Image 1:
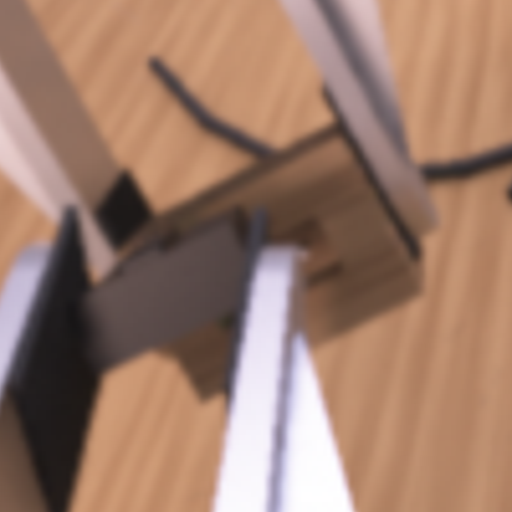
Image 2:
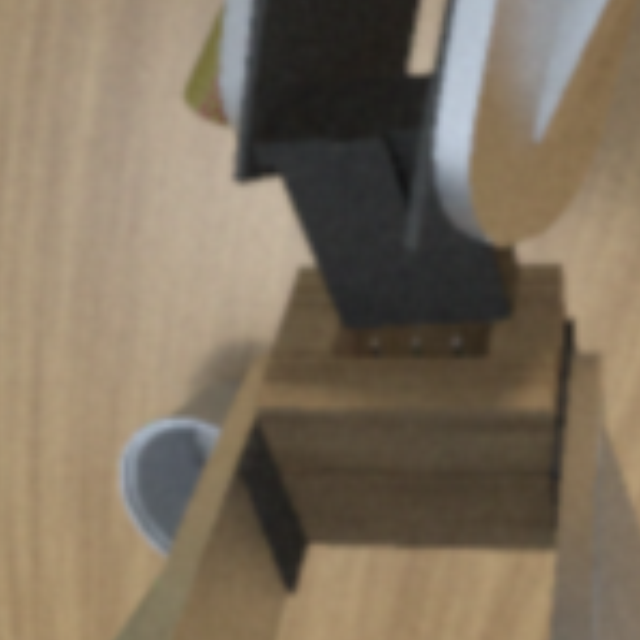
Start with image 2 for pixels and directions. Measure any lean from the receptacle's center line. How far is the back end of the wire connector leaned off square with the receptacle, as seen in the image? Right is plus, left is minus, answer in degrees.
-6°
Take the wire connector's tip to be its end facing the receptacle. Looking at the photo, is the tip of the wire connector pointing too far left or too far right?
It's pointing too far right.
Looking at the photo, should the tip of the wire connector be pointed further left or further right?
It should be pointed further left.
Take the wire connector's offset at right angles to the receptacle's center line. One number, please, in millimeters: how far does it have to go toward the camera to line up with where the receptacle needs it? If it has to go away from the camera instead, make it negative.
-8 mm
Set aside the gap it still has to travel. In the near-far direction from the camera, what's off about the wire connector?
It's too near the camera.
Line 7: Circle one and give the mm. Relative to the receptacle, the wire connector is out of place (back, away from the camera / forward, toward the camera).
Forward, toward the camera, 8 mm
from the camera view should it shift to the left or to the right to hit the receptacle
to the left
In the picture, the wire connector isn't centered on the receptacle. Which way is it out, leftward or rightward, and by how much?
Rightward, 2 mm
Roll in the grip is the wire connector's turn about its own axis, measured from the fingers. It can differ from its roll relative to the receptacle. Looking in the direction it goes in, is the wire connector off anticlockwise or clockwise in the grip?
anticlockwise
